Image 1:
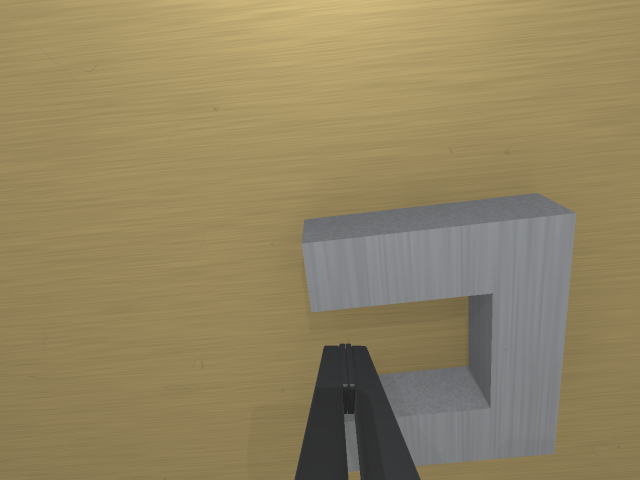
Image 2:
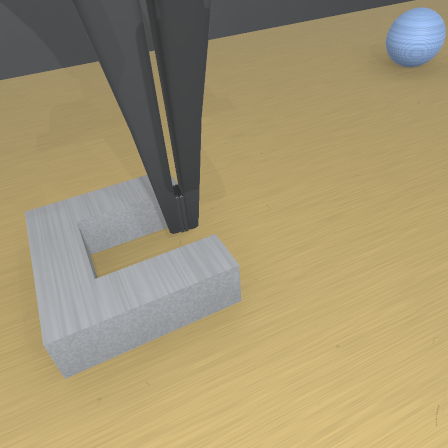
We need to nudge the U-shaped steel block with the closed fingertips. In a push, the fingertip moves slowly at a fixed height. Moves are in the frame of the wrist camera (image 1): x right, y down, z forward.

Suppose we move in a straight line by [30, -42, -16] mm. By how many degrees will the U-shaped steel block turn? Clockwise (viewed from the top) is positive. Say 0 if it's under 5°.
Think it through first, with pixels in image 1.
The push goes from [344, 356] to [435, 242].
In image 1, it goes mostly up.
The center of mass is at [449, 337]. Projected to the push's height, it's at [452, 342].
The push's line passes left of the center of mass.
Pushing up, left of the center of mass, turns it clockwise.
Answer: 22

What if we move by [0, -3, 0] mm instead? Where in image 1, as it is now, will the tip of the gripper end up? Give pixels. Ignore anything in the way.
[344, 348]
